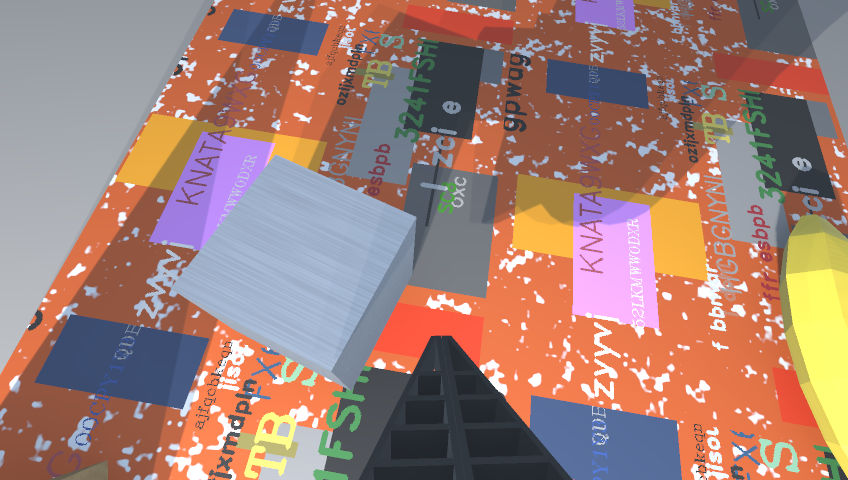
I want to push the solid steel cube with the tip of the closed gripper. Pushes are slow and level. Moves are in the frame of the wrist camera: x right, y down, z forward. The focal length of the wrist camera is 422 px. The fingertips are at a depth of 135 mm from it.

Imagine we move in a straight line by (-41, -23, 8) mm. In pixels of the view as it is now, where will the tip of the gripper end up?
(319, 277)

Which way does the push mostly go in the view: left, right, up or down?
left

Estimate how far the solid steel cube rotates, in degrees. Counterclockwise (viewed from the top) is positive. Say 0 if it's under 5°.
0

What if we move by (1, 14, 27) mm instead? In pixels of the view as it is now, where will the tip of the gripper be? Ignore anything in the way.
(441, 370)

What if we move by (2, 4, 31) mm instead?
(442, 340)
